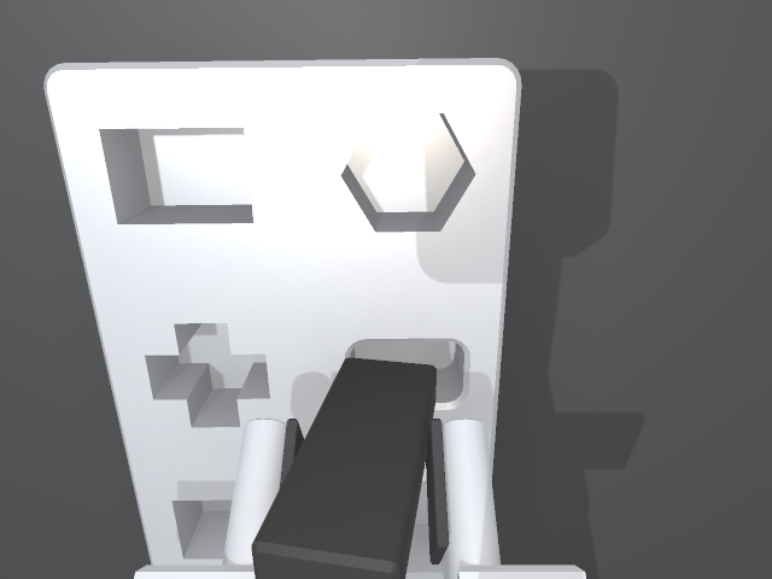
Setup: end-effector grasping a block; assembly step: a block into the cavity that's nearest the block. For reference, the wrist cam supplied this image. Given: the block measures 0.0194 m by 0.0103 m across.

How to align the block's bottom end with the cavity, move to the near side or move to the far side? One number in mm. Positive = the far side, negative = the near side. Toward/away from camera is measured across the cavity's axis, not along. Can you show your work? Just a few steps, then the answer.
Leading end at (390, 380), cavity at (407, 375)
Gap along the axis ≈ 3.1 mm
Pushed straight in, it lands at (390, 373)
Its miss has a component of 3.3 px to the near side
Scale that way ≈ 4.08 px/mm
Offset = 3.3 / 4.08 = 0.8 mm
Answer: 0.8

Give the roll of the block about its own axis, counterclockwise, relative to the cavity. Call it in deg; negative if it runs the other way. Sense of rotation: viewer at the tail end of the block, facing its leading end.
-1

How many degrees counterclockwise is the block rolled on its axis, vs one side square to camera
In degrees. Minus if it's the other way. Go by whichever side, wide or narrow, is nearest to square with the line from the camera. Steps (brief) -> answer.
Across its leading end, its midline runs from (349, 376) to (432, 384)
Square to the camera, that would run from (350, 367) to (430, 393)
So it's rolled about 15° counterclockwise
Answer: 15

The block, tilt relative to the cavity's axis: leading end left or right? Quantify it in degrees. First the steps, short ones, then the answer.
Leading end at (390, 380)
30 mm back along its center line: (357, 480)
If it were straight, that would be at (391, 479)
The difference has a component of 34.1 px left
At about 6.31 px/mm, that's 34.1 / 6.31 = 5.4 mm
Its tail end leans asin(5.4 / 30) = 10° that way, so its leading end points right
Answer: right, 10°

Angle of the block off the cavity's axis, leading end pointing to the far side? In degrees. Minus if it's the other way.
-1
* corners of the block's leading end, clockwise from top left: (348, 358), (432, 366), (431, 401), (349, 393)
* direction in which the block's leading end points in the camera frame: [0.18, -0.38, 0.91]
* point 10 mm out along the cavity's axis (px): (409, 401)
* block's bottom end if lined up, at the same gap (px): (407, 383)
